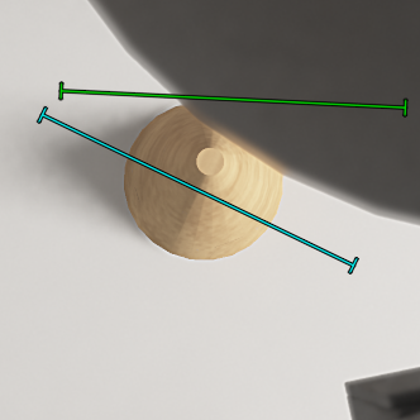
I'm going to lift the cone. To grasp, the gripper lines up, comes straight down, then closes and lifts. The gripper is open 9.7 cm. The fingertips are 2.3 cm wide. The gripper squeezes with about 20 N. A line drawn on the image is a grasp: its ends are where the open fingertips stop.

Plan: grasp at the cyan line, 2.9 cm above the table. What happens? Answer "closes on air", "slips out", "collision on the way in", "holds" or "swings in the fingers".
holds
